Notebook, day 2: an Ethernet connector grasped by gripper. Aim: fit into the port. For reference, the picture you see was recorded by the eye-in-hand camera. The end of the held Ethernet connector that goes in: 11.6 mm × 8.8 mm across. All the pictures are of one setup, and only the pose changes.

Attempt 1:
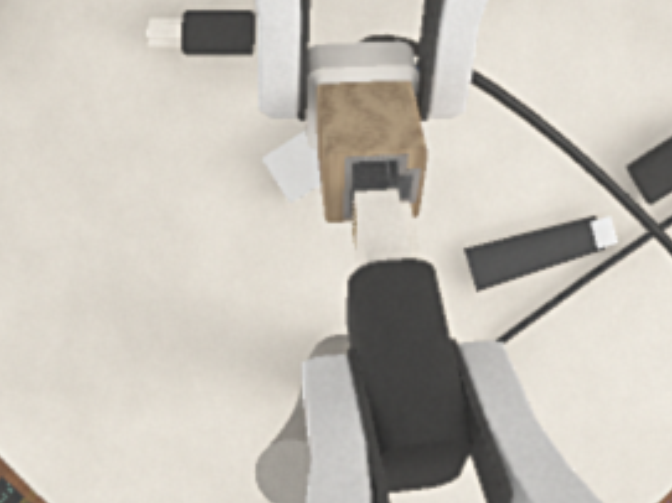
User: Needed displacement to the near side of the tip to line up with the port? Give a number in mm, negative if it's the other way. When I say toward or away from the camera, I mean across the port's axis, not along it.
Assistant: 4
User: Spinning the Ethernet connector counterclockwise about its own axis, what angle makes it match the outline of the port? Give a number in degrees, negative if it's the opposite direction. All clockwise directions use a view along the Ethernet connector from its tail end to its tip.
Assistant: 0

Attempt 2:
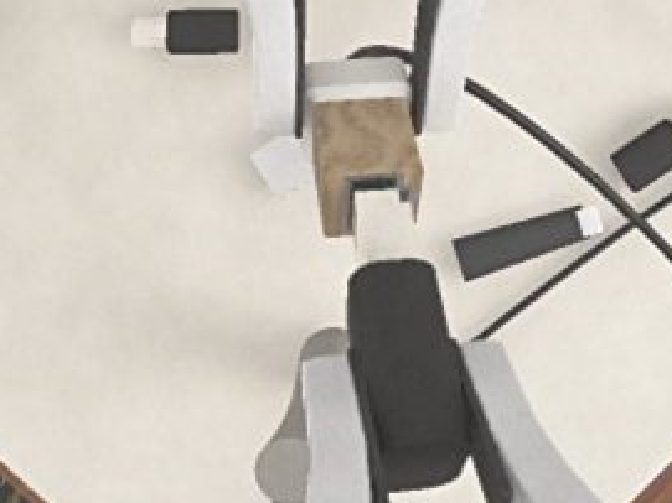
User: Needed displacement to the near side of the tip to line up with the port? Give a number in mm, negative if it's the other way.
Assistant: 0
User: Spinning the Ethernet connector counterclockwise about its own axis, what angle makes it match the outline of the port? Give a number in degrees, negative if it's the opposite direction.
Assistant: 0

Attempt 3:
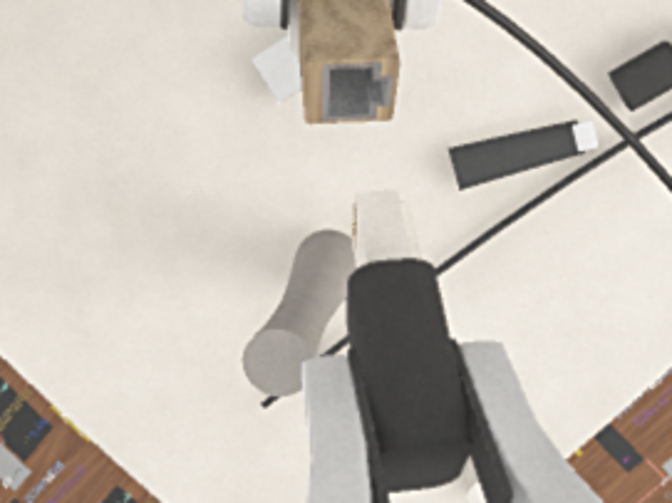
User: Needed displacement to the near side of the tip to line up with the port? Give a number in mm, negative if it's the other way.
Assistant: 5
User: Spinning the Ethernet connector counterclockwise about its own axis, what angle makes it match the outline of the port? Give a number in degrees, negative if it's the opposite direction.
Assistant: 0

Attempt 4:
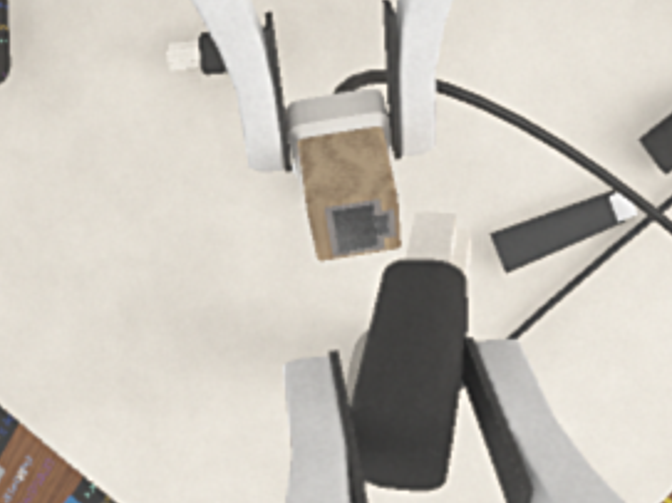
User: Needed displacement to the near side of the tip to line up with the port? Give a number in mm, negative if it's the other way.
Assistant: -4
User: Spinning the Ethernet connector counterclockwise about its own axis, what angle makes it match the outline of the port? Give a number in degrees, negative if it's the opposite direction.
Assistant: -1
